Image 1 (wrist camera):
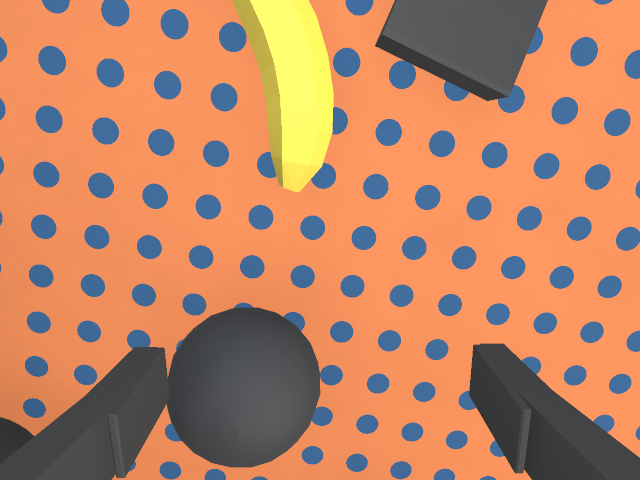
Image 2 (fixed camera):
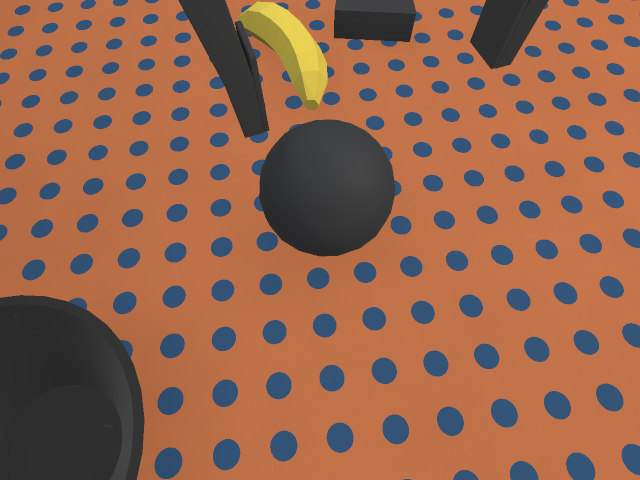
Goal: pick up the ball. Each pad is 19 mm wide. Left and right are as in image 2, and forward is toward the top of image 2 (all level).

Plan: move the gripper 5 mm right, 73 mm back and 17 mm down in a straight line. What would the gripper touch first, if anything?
Nothing
